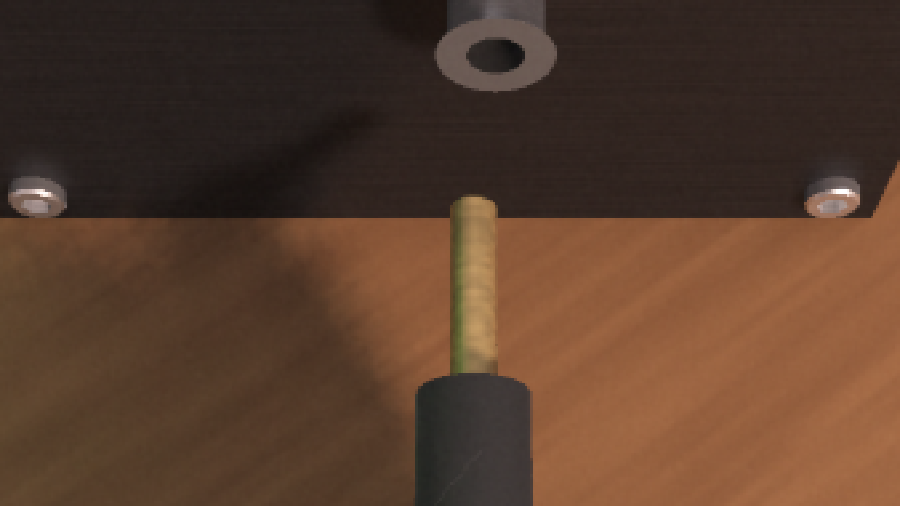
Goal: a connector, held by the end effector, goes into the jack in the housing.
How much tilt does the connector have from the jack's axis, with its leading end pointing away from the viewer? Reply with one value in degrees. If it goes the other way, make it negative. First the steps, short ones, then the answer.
Leading end at [473, 202]
20 mm back along its center line: [473, 418]
If it were straight, that would be at [473, 417]
The difference has a component of 0.3 px away from the viewer
At about 4.57 px/mm, that's 0.3 / 4.57 = 0.1 mm
Its back end leans asin(0.1 / 20) = 0° that way
Final answer: 0

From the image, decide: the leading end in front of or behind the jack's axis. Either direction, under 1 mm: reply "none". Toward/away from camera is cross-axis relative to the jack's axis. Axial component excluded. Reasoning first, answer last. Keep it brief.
Leading end at [473, 202], jack at [495, 55]
Gap along the axis ≈ 7.1 mm
Pushed straight in, it lands at [473, 130]
Its miss has a component of 74.7 px away from the viewer
Scale that way ≈ 6.87 px/mm
Offset = 74.7 / 6.87 = 10.9 mm
Final answer: behind
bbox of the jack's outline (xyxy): [466, 37, 524, 72]
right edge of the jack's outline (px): [525, 55]
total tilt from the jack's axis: 0 degrees
